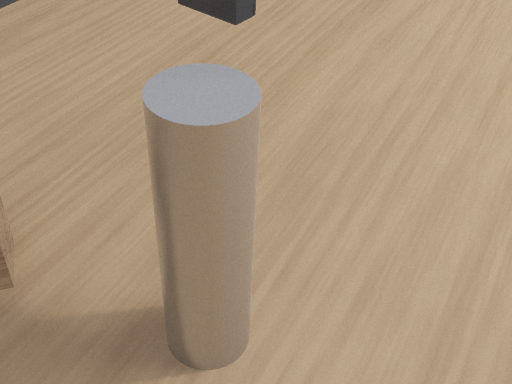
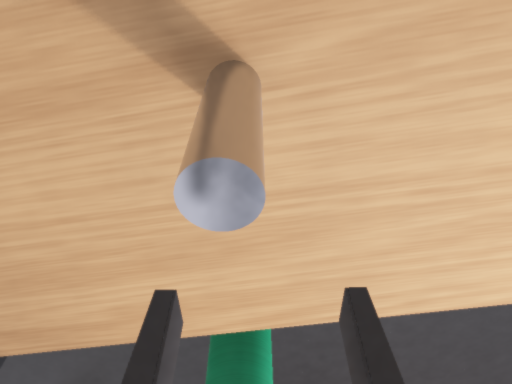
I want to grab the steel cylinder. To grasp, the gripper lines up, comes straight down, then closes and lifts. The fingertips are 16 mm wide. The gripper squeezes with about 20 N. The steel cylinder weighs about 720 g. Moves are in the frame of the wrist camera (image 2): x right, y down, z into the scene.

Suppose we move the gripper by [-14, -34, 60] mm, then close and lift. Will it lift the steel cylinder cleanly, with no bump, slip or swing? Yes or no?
No
